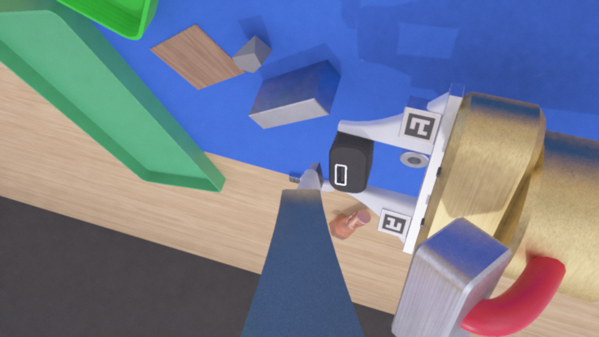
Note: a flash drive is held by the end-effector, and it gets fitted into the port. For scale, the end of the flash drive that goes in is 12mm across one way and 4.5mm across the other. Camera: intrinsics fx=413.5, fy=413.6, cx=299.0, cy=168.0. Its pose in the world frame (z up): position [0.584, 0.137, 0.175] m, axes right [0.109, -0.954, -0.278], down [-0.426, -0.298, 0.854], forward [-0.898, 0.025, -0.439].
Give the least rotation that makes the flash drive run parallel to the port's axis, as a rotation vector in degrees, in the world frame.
[0, -9, 1]

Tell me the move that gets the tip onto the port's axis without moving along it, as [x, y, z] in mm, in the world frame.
[2.6, -11.8, -0.1]

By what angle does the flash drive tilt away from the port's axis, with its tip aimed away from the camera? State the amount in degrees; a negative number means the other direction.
9

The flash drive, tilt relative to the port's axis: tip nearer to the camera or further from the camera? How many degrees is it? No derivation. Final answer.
further, 9°

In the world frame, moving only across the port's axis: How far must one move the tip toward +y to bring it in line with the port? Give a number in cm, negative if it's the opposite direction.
-1.2

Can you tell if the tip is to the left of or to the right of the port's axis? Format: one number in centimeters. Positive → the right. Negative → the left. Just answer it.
-1.2

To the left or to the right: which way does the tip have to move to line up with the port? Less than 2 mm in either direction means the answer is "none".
right

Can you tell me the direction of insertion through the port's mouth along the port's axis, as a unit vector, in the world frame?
[-0.39, -0.08, -0.92]

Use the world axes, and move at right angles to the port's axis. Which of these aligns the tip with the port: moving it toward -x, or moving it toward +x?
+x

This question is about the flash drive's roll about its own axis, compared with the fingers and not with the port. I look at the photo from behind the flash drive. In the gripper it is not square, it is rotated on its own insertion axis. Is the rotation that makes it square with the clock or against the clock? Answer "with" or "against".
with

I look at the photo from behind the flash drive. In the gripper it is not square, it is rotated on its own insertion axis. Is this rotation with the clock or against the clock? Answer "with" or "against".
against

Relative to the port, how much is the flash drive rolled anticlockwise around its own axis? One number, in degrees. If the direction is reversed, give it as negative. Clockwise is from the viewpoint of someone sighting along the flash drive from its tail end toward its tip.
14

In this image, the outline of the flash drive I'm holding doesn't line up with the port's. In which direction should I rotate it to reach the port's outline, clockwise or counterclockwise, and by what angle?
Clockwise, 14°.

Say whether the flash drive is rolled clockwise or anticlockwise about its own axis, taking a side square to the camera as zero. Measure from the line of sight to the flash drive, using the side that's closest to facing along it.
anticlockwise
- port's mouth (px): [340, 175]
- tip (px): [318, 171]
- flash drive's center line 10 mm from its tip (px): [314, 181]
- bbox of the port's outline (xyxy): [336, 165, 345, 184]
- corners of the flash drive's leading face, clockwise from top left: [311, 162], [319, 161], [324, 181], [316, 181]
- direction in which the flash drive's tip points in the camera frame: [0.24, -0.47, 0.85]
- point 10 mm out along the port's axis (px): [336, 186]
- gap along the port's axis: 0.1 cm
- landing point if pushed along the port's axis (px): [318, 170]
